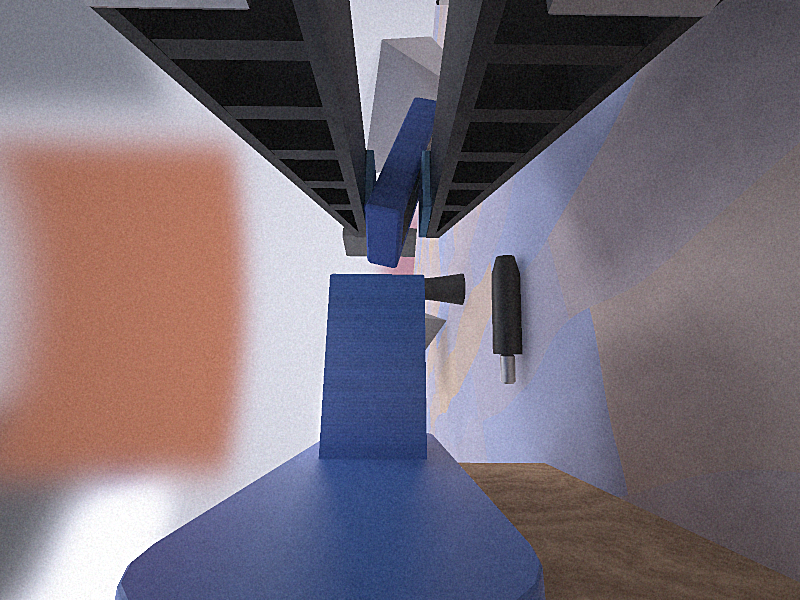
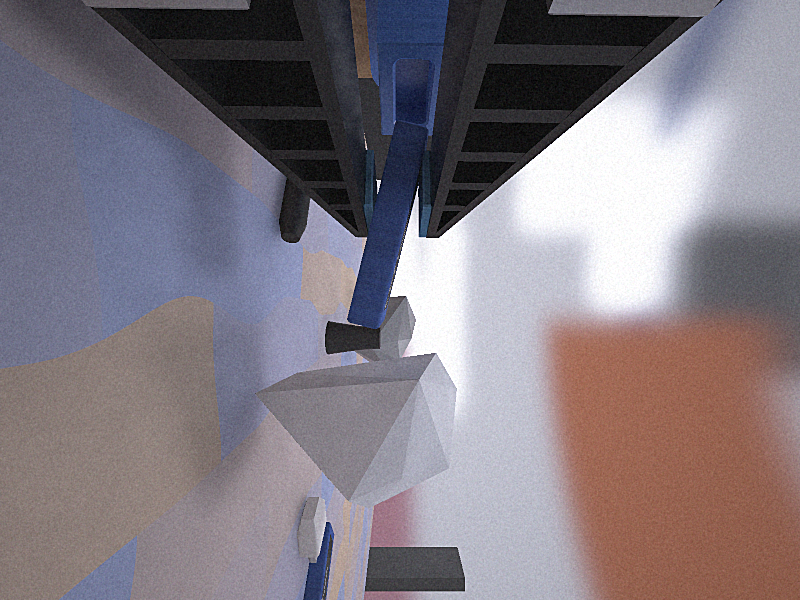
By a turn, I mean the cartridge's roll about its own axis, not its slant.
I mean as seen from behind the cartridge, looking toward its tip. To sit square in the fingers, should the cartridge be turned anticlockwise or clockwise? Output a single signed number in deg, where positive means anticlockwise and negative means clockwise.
-2
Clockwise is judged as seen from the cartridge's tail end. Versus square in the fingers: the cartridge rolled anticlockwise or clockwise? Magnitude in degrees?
Anticlockwise, 2 degrees
